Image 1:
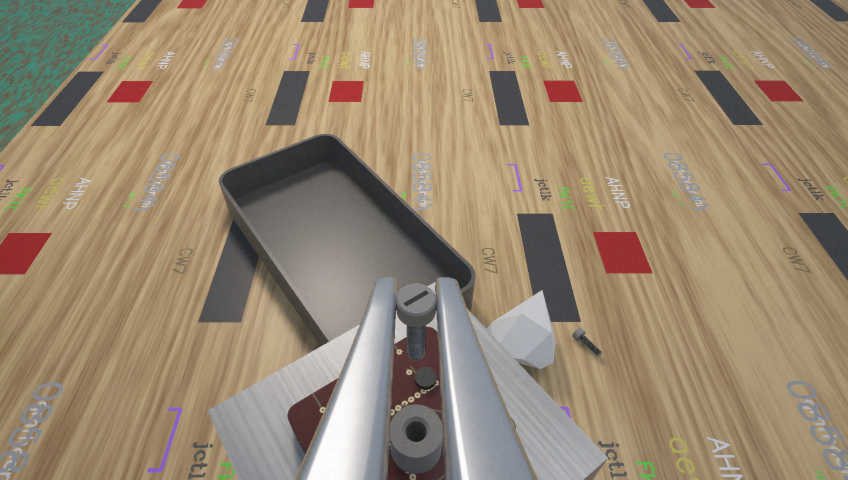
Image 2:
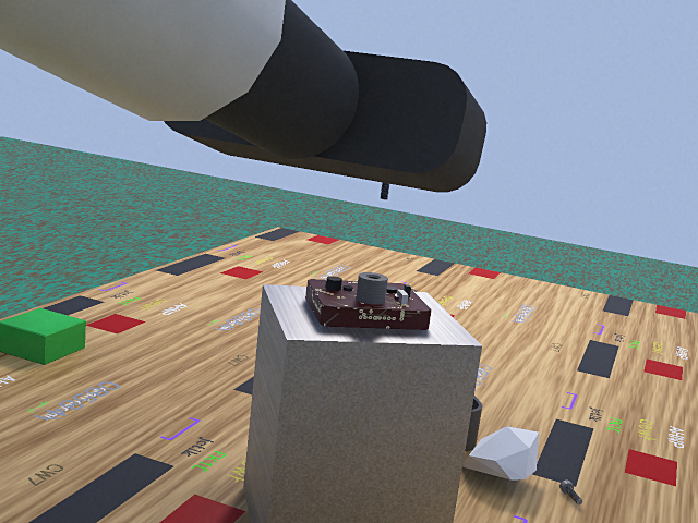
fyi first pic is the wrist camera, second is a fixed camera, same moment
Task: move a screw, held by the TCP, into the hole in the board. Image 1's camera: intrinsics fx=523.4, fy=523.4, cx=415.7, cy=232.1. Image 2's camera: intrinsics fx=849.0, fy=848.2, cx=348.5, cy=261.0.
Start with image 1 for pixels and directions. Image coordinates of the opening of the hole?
(416, 430)

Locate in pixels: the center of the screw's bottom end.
(416, 352)

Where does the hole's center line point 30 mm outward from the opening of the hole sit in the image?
(416, 373)

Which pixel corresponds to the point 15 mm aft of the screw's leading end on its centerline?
(416, 311)

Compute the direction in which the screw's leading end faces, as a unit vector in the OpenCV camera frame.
[0.00, 0.69, 0.72]

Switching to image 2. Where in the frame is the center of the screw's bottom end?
(383, 199)

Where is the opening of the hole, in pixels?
(373, 276)

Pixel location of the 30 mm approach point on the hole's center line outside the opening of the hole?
(381, 215)

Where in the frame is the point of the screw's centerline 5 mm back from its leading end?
(385, 188)

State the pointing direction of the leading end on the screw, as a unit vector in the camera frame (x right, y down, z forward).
[-0.12, 0.96, 0.25]

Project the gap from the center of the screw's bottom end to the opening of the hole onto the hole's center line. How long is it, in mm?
37.6 mm

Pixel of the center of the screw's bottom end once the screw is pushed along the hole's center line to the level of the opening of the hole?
(373, 276)

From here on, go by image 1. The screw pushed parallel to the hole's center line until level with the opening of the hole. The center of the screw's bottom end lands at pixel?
(416, 427)

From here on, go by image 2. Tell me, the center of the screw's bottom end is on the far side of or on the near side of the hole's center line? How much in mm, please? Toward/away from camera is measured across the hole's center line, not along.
Far side, 0.6 mm

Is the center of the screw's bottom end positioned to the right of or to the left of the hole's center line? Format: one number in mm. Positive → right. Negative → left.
0.2
